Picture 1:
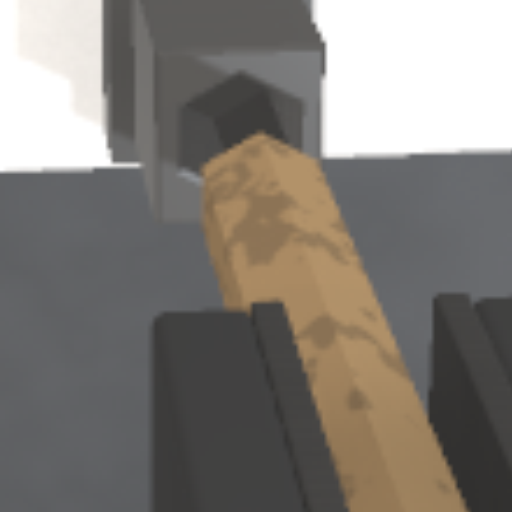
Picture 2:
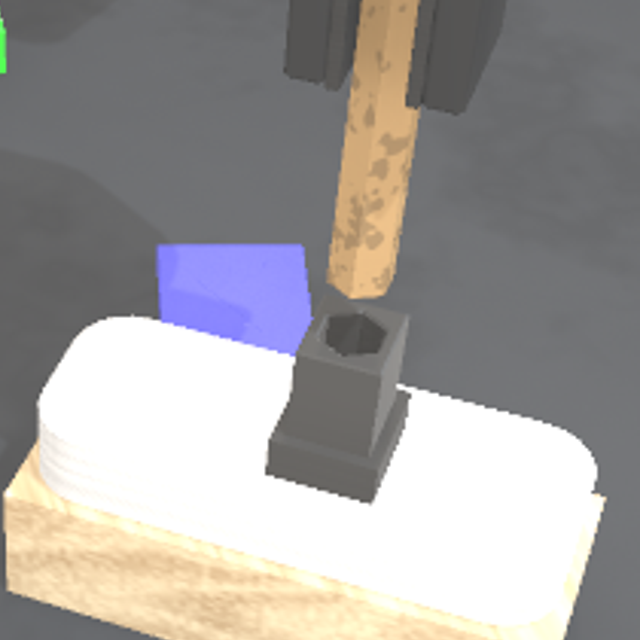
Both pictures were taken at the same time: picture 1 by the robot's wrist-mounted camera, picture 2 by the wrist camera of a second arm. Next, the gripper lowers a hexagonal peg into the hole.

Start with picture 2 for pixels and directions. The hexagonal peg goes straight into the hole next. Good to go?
Yes. It's lined up and straight, so guide it straight in.
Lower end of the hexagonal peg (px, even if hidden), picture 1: [258, 190]
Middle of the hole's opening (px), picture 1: [240, 137]
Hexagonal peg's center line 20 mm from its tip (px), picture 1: [304, 321]
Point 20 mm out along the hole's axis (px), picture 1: [281, 253]
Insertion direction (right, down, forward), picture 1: [-0.04, -0.32, 0.94]
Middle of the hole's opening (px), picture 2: [352, 332]
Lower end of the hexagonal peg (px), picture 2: [359, 280]
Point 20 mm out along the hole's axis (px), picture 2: [368, 222]
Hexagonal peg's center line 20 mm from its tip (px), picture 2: [376, 164]
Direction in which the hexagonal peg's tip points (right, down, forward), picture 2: [0.00, 0.68, 0.73]
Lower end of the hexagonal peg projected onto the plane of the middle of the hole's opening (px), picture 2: [352, 332]
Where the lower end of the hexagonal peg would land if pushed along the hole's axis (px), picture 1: [239, 137]
